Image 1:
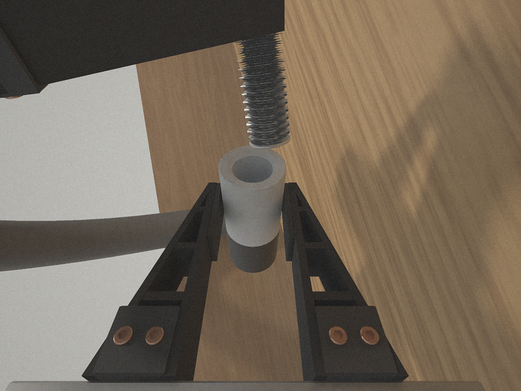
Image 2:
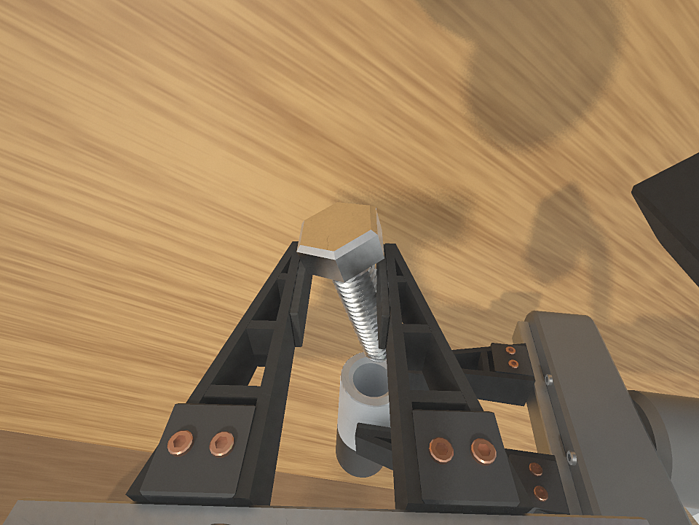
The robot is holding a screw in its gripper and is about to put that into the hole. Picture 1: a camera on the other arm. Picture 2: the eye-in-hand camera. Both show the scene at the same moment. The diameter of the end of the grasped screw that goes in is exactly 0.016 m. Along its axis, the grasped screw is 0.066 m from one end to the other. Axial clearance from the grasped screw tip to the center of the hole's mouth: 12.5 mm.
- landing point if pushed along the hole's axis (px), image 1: (268, 167)
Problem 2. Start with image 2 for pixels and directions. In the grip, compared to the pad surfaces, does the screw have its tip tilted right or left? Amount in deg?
16° right
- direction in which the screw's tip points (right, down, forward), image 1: [0.12, 0.87, 0.48]
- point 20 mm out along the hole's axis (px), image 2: (377, 346)
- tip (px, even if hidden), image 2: (381, 346)
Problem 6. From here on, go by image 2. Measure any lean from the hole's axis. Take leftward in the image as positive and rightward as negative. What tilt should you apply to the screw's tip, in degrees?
17°
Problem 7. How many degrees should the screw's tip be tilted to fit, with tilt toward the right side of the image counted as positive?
-17°
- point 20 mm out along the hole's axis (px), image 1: (252, 121)
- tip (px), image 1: (269, 142)
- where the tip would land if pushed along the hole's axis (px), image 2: (378, 364)
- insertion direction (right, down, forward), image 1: [-0.02, 0.69, 0.73]
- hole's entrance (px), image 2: (372, 376)
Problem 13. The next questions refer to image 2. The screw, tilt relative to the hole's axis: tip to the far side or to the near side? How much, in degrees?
9° to the far side
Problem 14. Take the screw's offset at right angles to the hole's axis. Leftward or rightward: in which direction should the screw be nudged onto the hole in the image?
Leftward
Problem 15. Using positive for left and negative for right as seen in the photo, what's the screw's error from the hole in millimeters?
-1.5 mm
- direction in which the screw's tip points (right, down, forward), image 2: [0.27, 0.71, 0.65]
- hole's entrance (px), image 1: (252, 164)
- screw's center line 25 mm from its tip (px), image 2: (367, 309)
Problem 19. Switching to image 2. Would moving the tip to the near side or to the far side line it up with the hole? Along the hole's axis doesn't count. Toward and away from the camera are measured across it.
near side
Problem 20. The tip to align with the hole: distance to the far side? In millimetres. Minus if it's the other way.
-6.6
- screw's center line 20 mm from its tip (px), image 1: (263, 85)
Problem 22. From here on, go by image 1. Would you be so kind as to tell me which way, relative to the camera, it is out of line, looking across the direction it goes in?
Toward the camera
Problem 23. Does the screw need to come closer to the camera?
No.
